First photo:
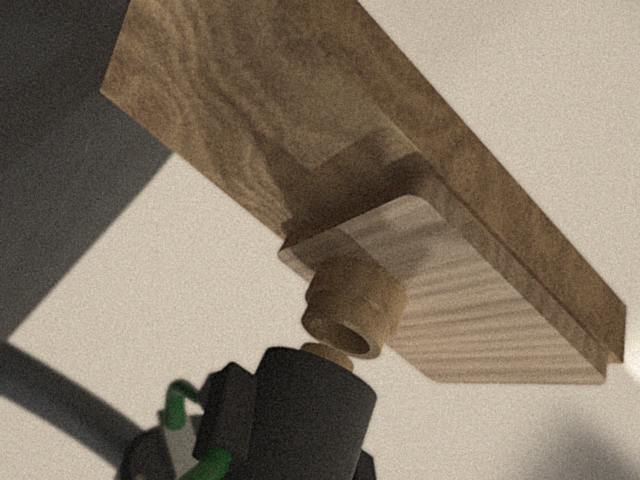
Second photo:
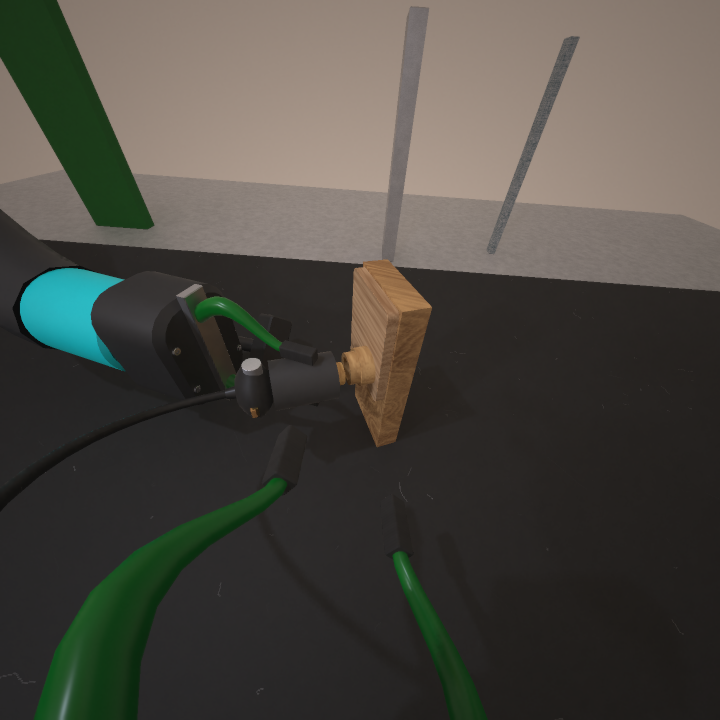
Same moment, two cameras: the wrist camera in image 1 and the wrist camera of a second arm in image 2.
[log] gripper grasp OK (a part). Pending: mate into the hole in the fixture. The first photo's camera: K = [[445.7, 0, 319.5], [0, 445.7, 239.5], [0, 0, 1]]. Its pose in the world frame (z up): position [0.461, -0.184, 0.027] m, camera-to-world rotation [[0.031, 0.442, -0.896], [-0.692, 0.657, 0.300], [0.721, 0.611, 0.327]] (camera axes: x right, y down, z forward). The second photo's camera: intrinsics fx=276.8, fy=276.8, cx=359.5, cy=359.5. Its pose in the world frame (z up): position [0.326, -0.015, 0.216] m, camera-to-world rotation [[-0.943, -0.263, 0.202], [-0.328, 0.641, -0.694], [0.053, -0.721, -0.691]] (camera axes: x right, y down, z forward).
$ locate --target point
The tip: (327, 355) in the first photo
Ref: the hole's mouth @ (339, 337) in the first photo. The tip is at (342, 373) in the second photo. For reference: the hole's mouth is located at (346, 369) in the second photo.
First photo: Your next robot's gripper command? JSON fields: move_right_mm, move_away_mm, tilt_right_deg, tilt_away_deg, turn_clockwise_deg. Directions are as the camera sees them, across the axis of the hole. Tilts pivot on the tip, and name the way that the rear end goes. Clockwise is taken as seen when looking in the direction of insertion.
{"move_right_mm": 0.8, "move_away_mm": -5.0, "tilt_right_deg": -2, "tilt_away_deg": -1, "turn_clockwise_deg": 0}
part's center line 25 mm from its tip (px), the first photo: (288, 453)
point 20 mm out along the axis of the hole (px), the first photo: (306, 412)
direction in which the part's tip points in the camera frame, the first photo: [0.37, -0.77, 0.51]
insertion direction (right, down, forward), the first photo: [0.40, -0.75, 0.52]
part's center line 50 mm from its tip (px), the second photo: (261, 387)
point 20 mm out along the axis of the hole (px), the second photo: (316, 375)
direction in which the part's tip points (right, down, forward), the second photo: [0.94, -0.16, 0.29]
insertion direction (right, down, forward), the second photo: [0.94, -0.19, 0.27]
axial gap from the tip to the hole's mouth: 4.0 mm
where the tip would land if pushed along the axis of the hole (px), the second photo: (348, 371)
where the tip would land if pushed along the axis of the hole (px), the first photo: (333, 342)
